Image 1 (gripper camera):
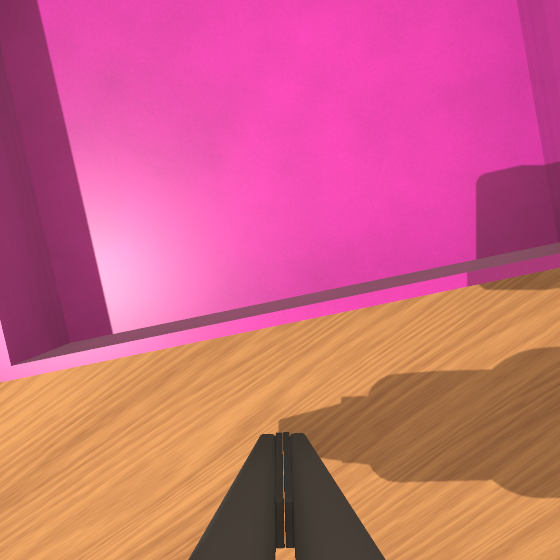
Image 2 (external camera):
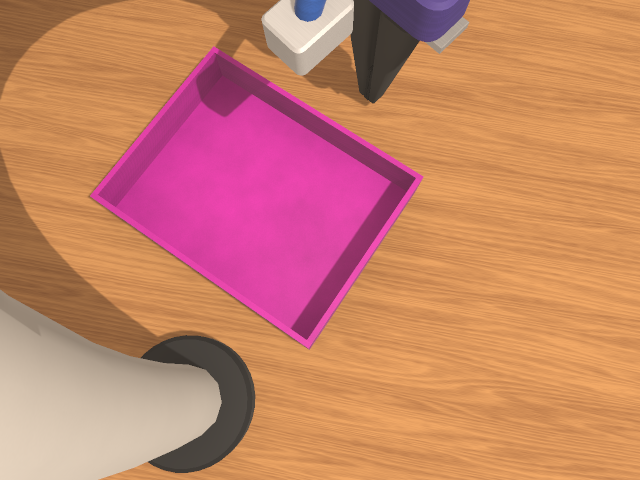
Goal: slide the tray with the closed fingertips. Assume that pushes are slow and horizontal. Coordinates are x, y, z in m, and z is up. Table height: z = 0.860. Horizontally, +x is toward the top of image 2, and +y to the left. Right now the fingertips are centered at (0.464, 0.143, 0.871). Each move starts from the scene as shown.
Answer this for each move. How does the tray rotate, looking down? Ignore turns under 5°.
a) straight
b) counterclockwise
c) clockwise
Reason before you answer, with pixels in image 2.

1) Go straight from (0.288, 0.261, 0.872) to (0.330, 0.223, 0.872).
Center of mass: (261, 197)
Path: (213, 313) to (266, 256)
Looking along the push, its line passes 0.036 m right of the center of mass.
Pushing on the right turns it counterclockwise.
Answer: b

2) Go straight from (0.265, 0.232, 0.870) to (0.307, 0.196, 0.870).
Center of mass: (261, 197)
Path: (253, 345) to (304, 287)
Looking along the push, its line passes 0.070 m right of the center of mass.
Pushing on the right turns it counterclockwise.
Answer: b

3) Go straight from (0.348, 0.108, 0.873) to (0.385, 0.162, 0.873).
Center of mass: (261, 197)
Path: (421, 232) to (348, 186)
Looking along the push, its line passes 0.044 m right of the center of mass.
Pushing on the right turns it counterclockwise.
Answer: b

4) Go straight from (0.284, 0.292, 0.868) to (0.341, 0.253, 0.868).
Center of mass: (261, 197)
Path: (171, 319) to (228, 242)
The line of the push goes through the center of mass.
That leaves almost no lever to turn it.
Answer: a

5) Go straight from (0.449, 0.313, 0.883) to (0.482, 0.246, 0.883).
Center of mass: (261, 197)
Path: (152, 102) to (241, 64)
Looking along the push, its line passes 0.103 m left of the center of mass.
Pushing on the left turns it clockwise.
Answer: c

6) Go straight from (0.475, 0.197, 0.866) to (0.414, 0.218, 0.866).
Center of mass: (261, 197)
Path: (304, 84) to (277, 153)
Looking along the push, its line passes 0.002 m right of the center of mass.
That leaves almost no lever to turn it.
Answer: a
